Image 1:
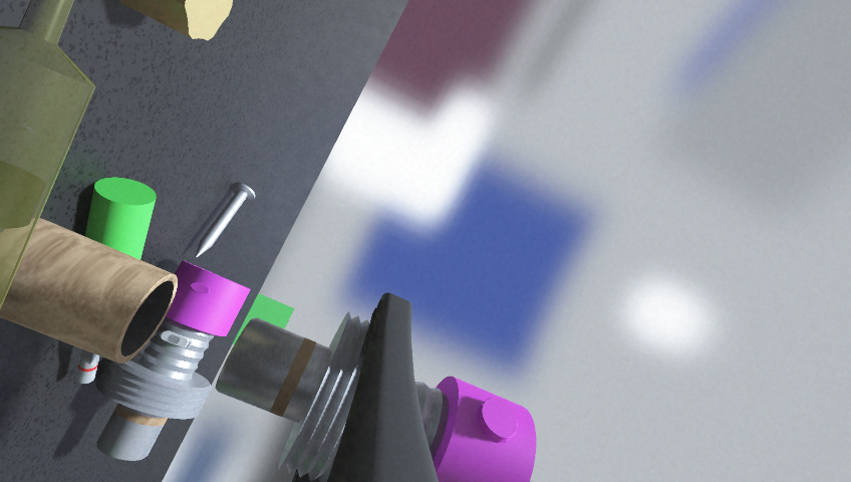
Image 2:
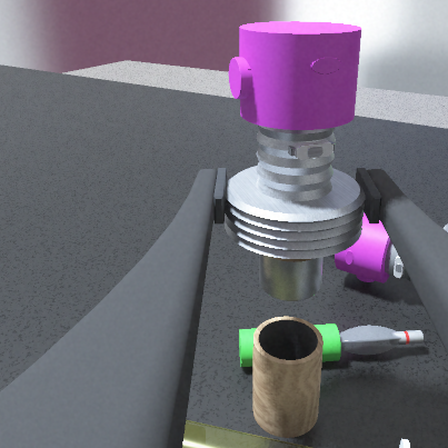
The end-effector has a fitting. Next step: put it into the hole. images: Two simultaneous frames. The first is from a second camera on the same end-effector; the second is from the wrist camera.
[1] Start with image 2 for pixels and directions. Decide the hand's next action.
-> It's lined up and straight, so guide it straight in.
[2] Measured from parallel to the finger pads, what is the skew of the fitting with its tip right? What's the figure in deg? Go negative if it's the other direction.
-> 0
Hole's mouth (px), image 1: (149, 317)
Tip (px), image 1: (235, 352)
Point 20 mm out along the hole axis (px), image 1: (241, 354)
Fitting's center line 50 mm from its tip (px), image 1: (444, 436)
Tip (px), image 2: (290, 283)
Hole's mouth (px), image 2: (288, 338)
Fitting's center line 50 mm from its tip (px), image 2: (297, 99)
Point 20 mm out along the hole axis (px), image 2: (290, 279)
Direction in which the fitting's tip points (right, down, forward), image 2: [0.00, 0.92, 0.39]
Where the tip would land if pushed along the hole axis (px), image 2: (288, 338)
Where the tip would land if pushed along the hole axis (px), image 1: (149, 317)
